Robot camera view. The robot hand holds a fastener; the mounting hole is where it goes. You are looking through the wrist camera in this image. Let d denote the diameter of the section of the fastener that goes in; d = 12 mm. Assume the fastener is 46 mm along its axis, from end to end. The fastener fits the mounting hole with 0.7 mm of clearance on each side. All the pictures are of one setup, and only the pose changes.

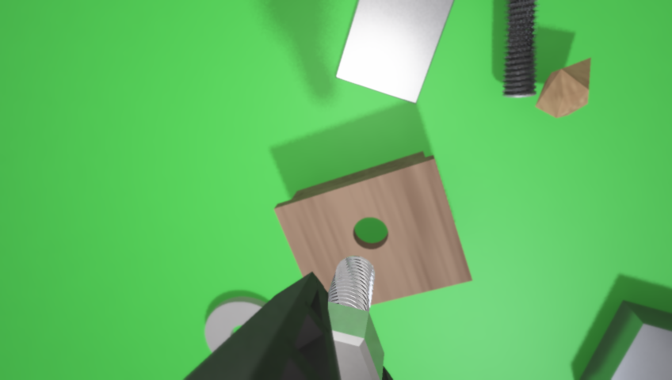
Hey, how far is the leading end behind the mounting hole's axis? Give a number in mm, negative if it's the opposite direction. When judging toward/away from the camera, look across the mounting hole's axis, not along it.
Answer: -3.4

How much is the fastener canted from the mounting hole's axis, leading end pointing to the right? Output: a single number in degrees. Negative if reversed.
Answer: 2

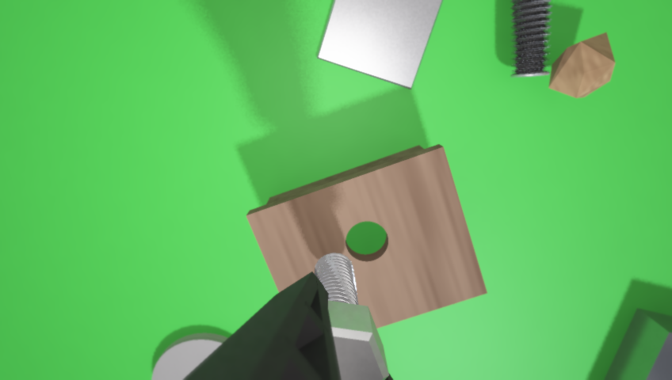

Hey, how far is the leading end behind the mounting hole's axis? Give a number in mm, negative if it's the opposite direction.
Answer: 5.3

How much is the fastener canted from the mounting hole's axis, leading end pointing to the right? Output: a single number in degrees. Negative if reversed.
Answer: -1
